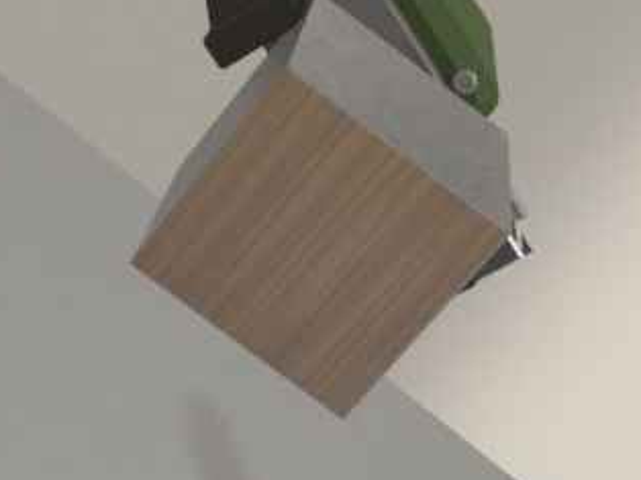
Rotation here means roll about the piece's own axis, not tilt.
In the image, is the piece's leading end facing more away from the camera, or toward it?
toward

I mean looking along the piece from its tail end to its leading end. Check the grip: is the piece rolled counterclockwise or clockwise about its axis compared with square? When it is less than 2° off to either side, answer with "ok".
clockwise

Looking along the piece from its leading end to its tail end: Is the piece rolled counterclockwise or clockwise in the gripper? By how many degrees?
counterclockwise, 20°

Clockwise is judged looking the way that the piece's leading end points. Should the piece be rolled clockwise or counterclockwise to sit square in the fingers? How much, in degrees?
counterclockwise, 20°
